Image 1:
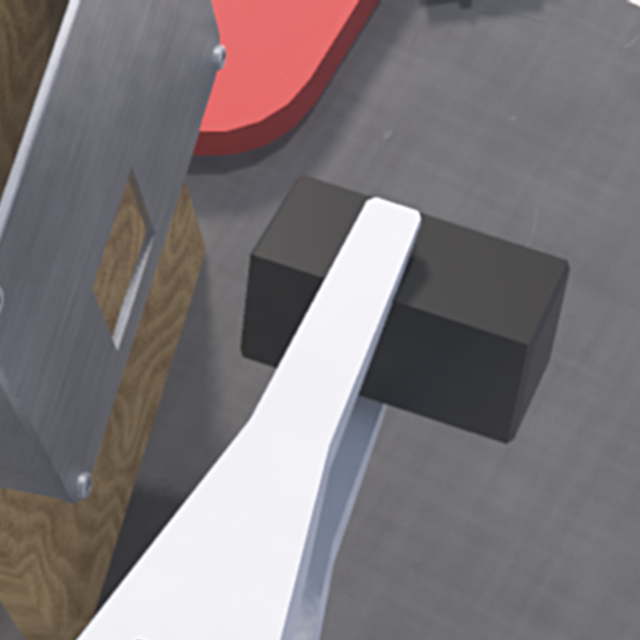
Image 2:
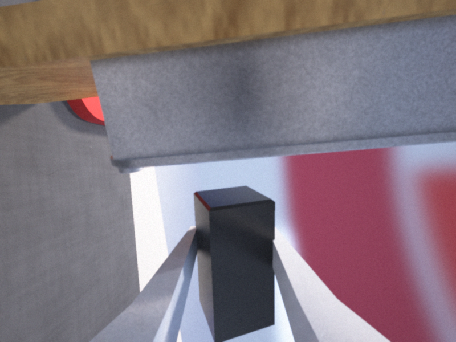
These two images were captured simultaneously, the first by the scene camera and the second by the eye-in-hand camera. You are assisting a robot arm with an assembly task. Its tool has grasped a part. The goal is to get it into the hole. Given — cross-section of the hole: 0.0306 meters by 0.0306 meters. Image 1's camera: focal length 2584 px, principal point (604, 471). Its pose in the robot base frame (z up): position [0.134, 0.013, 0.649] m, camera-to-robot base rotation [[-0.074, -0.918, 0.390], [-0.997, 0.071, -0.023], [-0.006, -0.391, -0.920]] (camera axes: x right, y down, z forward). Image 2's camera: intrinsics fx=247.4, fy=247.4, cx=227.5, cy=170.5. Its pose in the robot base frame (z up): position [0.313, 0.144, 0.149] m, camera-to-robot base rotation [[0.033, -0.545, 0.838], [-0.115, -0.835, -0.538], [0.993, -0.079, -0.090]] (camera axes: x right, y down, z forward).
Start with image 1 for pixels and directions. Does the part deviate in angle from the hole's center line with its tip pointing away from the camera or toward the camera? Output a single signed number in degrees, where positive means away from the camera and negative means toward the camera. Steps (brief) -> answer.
If it were straight, the part would be seen about 77° from end-on
It's seen about 78° from end-on
Its back end leans 78 - 77 = 1° away from the camera, so its tip points toward the camera
So: -1

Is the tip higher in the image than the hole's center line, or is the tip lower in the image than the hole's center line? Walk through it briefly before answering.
Tip at (267, 264), hole at (124, 259)
Gap along the axis ≈ 31.3 mm
Pushed straight in, it lands at (132, 238)
Its miss has a component of 22.5 px up in the image
Scale that way ≈ 4.51 px/mm
Offset = 22.5 / 4.51 = 5.0 mm
So: Higher

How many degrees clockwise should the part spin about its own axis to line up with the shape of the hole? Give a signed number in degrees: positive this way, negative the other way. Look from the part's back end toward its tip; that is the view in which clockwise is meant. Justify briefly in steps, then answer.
Across its tip, its midline runs from (262, 310) to (273, 216)
Matched to the hole, that would run from (271, 291) to (263, 235)
So it's rolled about 24° clockwise
So: -24

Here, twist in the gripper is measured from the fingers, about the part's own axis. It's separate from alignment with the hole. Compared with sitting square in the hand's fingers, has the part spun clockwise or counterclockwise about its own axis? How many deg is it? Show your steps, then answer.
Across its tip, its midline runs from (262, 310) to (273, 216)
Square in the fingers, that would run from (270, 295) to (265, 231)
So it's rolled about 20° clockwise
So: Clockwise, 20 degrees

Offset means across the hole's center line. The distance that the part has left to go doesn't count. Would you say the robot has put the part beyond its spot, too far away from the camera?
Yes

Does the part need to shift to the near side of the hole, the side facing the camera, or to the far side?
near

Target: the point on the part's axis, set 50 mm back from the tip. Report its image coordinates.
(480, 333)

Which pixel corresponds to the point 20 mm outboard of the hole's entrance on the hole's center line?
(211, 276)

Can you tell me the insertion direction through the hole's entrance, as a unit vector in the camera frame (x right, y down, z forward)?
[-0.98, -0.19, 0.09]

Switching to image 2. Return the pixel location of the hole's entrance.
(224, 130)

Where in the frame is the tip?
(231, 194)

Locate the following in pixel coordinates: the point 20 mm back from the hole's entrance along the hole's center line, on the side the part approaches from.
(229, 176)

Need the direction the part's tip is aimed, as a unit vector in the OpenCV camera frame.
[-0.03, -0.98, -0.18]

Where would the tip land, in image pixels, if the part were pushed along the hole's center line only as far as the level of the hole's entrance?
(224, 129)

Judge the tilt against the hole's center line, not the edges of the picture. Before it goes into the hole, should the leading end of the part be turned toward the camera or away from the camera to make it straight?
toward

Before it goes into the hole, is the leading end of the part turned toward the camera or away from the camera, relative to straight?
away
